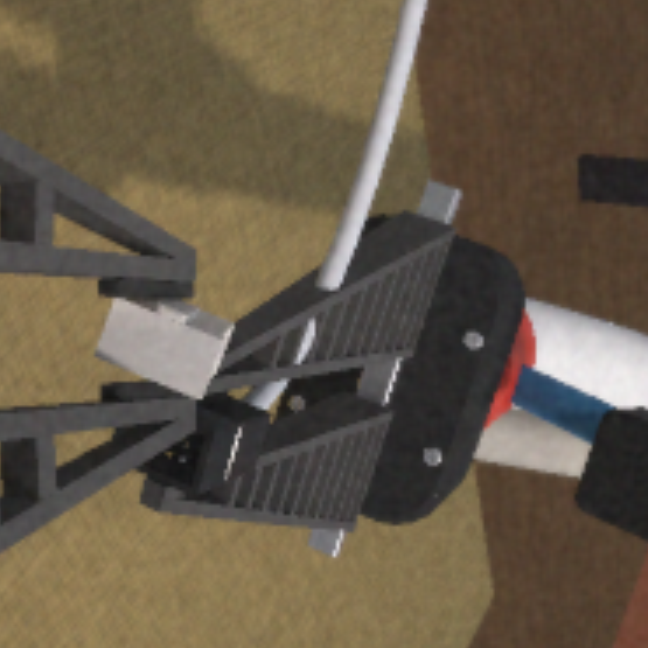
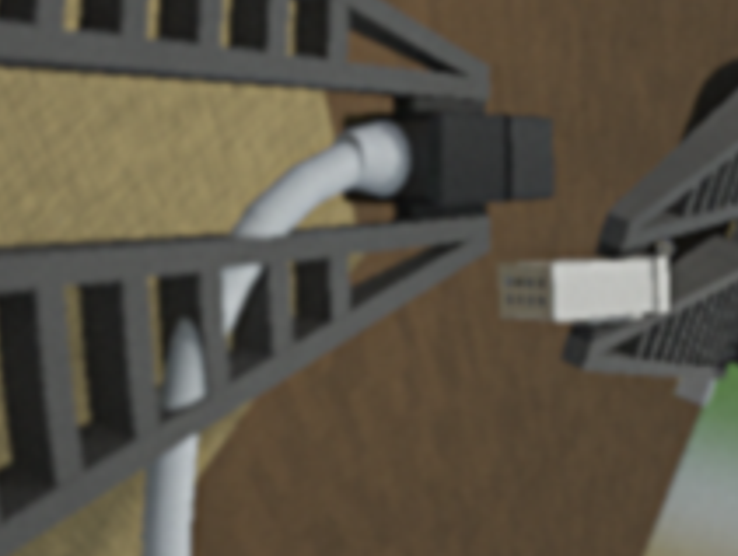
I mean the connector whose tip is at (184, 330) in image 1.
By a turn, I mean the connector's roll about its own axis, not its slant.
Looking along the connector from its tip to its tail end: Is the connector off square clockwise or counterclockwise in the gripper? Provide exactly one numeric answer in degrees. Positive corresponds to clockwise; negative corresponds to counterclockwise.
-22

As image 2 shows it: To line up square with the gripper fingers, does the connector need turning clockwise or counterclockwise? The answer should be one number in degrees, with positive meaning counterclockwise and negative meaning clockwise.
-22
